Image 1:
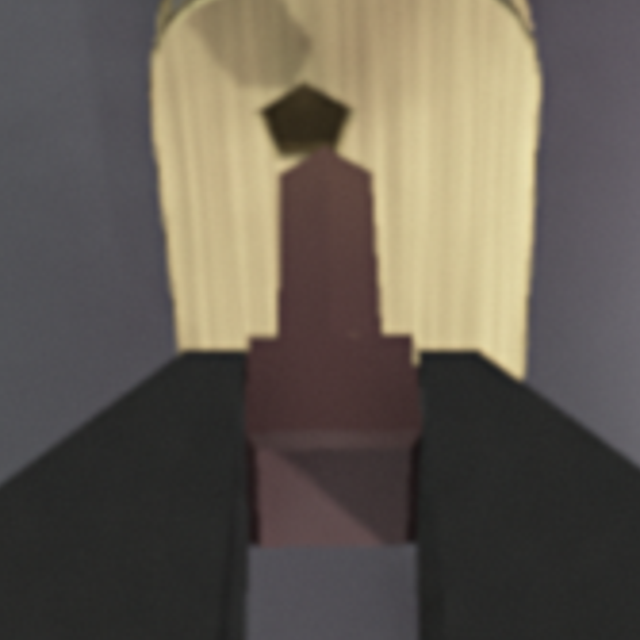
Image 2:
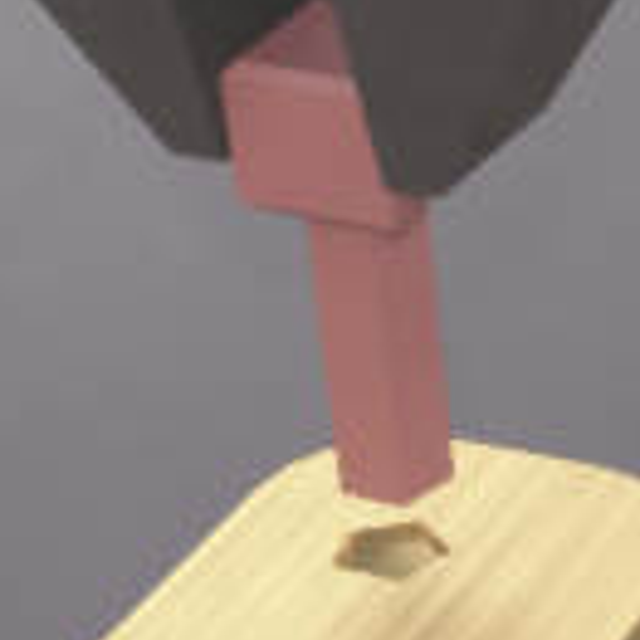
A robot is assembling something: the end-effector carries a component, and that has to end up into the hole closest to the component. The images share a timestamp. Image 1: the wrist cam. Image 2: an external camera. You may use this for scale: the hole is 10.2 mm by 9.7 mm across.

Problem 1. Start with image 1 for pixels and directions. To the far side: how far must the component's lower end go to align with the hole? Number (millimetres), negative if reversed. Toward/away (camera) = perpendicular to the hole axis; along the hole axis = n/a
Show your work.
Image 1: leading end at (325, 184), hole at (305, 125)
Image 2: leading end at (395, 475), hole at (392, 545)
Let g be the gap along the axis, d the offset away from image 1's camera, and s the offset to the right in image 1
s ≈ 2.1 mm
In image 1 it looks 6.1 mm out along the axis: 0.6 g + 0.8 d - 0.01 s = 6.1
In image 2 it looks 5.9 mm out along the axis: 0.85 g - 0.44 d - 0.29 s = 5.9
Solving: g = 8.4 mm, d = 1.4 mm
Final answer: -1.4
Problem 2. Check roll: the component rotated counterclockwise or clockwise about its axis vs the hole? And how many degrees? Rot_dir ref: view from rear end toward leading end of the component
clockwise, 2 degrees
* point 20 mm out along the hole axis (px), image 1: (304, 248)
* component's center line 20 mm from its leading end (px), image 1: (329, 322)
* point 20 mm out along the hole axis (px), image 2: (369, 344)
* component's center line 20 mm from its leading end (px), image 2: (372, 270)
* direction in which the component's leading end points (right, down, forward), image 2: [0.07, 0.81, 0.58]
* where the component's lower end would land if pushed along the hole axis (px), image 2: (405, 558)
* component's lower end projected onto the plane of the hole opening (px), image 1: (325, 135)
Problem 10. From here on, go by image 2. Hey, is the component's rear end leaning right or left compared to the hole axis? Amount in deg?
0 degrees
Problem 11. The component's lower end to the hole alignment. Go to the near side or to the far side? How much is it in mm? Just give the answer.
far side, 2.4 mm
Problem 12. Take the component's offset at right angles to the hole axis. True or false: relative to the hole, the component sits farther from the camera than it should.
False
